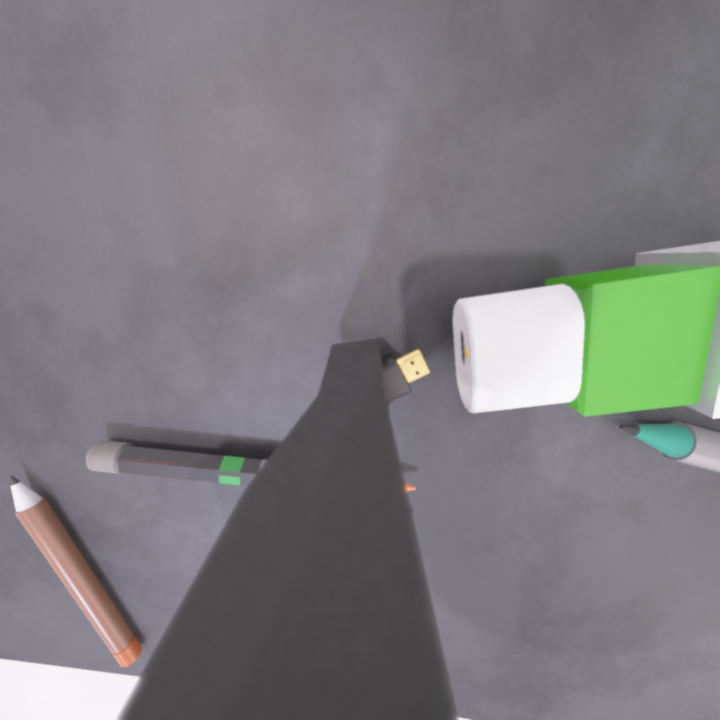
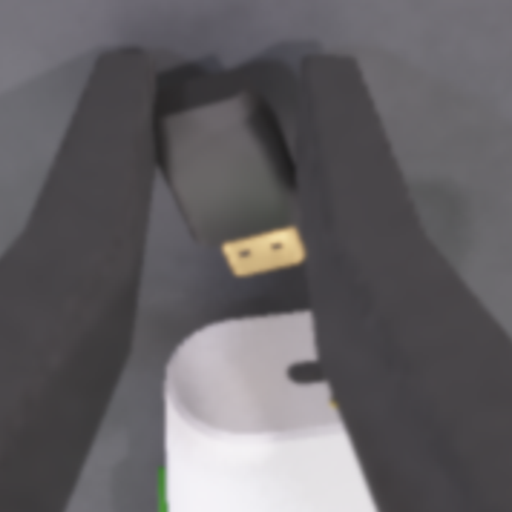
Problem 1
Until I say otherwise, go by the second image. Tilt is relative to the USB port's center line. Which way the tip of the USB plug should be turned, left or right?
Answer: It should be turned to the left.

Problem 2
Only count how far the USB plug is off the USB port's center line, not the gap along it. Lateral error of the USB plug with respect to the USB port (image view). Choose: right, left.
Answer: Left

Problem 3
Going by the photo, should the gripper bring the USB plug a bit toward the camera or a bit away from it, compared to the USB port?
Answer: A bit toward the camera, 7 mm.

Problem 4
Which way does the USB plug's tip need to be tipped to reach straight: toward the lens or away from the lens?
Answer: Toward the lens, by 7°.

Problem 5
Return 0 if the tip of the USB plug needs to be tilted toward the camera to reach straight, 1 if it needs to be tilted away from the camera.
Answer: 0

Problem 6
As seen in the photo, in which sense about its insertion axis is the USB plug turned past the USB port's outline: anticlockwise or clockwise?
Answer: clockwise

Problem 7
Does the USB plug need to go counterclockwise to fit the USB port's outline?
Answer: Yes
